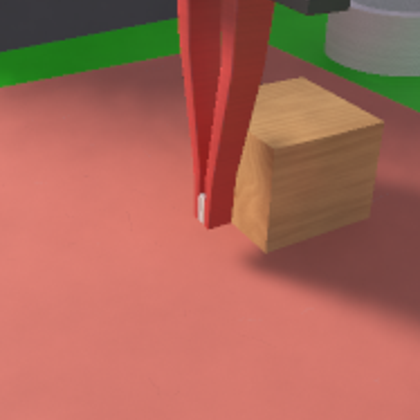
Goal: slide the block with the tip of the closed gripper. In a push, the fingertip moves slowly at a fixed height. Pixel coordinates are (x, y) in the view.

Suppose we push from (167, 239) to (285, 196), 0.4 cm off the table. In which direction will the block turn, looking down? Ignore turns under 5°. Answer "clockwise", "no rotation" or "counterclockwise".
no rotation
